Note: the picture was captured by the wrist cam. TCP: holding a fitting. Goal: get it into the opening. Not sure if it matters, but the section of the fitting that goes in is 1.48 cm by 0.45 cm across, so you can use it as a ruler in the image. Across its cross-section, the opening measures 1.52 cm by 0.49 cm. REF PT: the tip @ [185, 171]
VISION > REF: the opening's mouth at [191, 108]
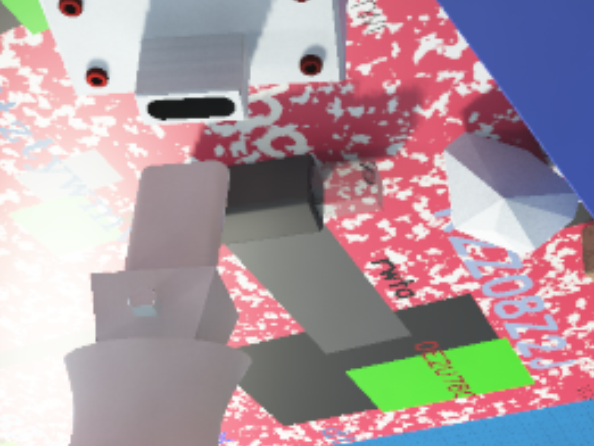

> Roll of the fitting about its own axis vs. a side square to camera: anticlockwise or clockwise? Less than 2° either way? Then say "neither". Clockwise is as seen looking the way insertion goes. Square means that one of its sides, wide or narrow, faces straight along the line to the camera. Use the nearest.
Anticlockwise
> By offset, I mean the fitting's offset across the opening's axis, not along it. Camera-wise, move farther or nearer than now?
Farther
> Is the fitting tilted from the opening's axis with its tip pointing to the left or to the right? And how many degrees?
Right, 2.8°
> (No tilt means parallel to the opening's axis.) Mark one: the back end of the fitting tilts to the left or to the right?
left
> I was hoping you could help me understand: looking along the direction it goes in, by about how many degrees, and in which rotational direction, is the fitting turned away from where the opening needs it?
6.3° counterclockwise
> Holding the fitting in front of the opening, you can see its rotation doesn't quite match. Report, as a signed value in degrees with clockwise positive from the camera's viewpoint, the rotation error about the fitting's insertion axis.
-6.3 degrees
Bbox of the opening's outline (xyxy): [146, 96, 235, 120]
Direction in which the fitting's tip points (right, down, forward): [0.10, -0.92, 0.37]
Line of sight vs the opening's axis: 49.1°
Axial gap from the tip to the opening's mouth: 16.6 mm
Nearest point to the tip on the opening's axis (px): [183, 190]
